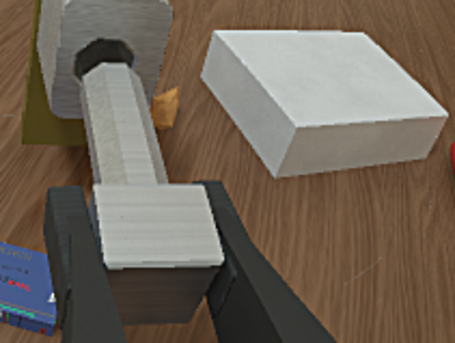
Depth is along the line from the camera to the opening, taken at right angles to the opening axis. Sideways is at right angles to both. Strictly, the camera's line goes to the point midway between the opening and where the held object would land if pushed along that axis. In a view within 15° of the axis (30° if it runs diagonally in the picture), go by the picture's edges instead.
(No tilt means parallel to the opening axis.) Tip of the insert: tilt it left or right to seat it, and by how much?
Left by 4.0°

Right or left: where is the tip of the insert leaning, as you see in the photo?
right

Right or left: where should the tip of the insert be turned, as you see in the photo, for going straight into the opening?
left

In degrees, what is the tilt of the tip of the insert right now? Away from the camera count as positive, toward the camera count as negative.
-3.8°

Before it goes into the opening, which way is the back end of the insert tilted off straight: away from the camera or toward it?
The back end is tilted 3.8° away from the camera.
